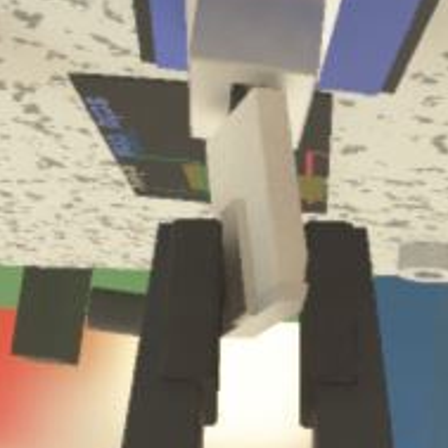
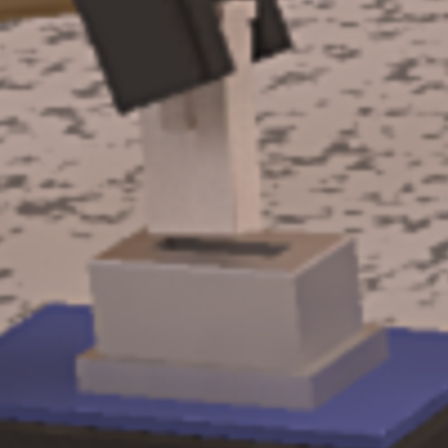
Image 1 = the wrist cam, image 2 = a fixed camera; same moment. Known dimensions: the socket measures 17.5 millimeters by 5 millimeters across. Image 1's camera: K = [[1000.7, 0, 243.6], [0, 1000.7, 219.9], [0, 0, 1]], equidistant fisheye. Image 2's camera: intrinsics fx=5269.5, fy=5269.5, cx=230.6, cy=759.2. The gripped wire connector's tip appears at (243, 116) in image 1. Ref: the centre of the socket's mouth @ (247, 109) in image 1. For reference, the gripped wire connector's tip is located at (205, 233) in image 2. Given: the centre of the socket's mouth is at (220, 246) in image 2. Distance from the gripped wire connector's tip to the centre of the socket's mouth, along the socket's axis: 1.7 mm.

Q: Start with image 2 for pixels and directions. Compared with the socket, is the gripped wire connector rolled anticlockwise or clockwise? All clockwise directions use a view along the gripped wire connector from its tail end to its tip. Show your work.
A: Across its tip, its midline runs from (190, 235) to (219, 231)
Matched to the socket, that would run from (195, 235) to (214, 231)
So it's rolled about 21° clockwise
Answer: Clockwise
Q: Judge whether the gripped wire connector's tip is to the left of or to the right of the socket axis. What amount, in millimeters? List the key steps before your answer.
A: Tip at (205, 233), socket at (220, 246)
Gap along the axis ≈ 1.7 mm
Pushed straight in, it lands at (206, 247)
Its miss has a component of 14.4 px to the left
Scale that way ≈ 8.31 px/mm
Offset = 14.4 / 8.31 = 1.7 mm
Answer: Left, 1.7 mm
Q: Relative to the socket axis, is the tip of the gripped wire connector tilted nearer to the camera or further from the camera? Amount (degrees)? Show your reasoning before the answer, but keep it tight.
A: If it were straight, the gripped wire connector would be seen about 73° from end-on
It's seen about 87° from end-on
Its tail end leans 87 - 73 = 14° further from the camera, so its tip points nearer to the camera
Answer: Nearer, 14°
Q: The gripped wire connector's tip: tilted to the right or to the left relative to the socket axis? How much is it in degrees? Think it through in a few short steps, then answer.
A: Tip at (205, 233)
10 mm back along its center line: (199, 150)
If it were straight, that would be at (196, 153)
The difference has a component of 3.0 px to the right
At about 8.35 px/mm, that's 3.0 / 8.35 = 0.4 mm
Its tail end leans asin(0.4 / 10) = 2° that way, so its tip points to the left
Answer: Left, 2°
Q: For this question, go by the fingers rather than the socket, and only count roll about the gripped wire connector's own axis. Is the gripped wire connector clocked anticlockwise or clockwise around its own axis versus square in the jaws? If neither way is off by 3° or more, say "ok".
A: Clockwise
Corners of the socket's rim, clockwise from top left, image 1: (231, 82), (270, 87), (262, 134), (227, 129)
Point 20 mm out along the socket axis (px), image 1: (229, 255)
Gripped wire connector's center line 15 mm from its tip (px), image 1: (255, 224)
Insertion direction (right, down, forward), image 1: [0.12, -0.96, 0.26]
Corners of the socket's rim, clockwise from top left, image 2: (147, 248), (168, 236), (294, 244), (274, 257)
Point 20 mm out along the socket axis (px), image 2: (204, 85)
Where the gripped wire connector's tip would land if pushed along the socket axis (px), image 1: (245, 104)
